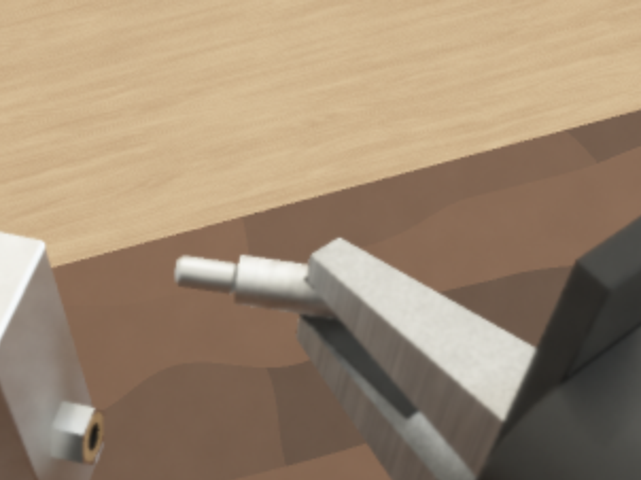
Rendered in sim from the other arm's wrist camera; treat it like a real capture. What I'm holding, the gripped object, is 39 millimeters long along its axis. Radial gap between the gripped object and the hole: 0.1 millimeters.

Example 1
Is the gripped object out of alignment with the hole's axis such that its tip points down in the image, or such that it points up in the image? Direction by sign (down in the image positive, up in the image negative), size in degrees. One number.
4
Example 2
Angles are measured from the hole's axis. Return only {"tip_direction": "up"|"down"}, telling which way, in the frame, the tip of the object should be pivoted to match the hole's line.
{"tip_direction": "up"}
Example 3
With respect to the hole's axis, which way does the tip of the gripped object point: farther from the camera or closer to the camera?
closer
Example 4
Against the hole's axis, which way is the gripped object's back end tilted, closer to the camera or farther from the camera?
farther
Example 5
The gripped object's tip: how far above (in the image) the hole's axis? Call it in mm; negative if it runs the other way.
33.3
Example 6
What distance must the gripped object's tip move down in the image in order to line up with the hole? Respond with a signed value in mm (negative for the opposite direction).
33.3
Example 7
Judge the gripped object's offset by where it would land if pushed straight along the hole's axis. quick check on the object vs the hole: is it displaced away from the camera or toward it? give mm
toward the camera, 16.2 mm
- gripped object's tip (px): (176, 270)
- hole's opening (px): (93, 437)
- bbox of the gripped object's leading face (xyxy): [174, 259, 177, 281]
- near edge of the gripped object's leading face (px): (175, 269)
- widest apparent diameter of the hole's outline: 29 px
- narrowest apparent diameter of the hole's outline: 10 px
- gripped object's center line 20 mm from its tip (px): (287, 286)
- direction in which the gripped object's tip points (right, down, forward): [-0.99, -0.14, -0.02]
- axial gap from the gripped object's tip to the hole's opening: 14.6 mm
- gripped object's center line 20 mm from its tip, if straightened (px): (284, 291)
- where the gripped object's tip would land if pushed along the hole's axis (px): (99, 255)
